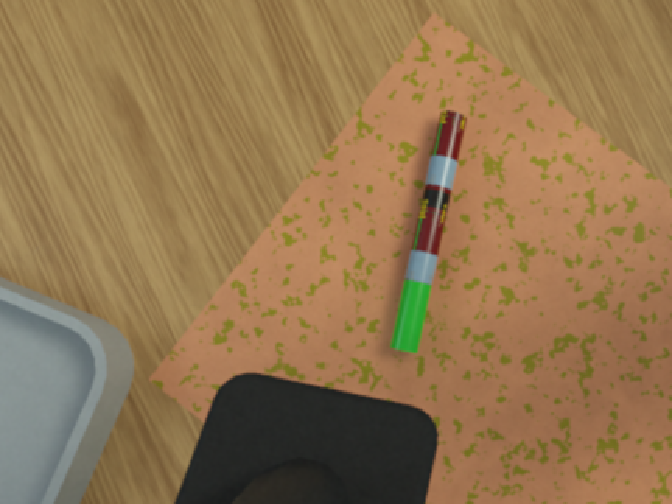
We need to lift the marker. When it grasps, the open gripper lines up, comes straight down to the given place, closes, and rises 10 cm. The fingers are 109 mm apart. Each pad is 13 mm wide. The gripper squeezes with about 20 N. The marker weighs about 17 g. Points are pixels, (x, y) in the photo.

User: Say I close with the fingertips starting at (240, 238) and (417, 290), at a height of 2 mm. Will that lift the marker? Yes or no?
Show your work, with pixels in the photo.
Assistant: Way in: a finger hits the marker at (413, 300).
Answer: No
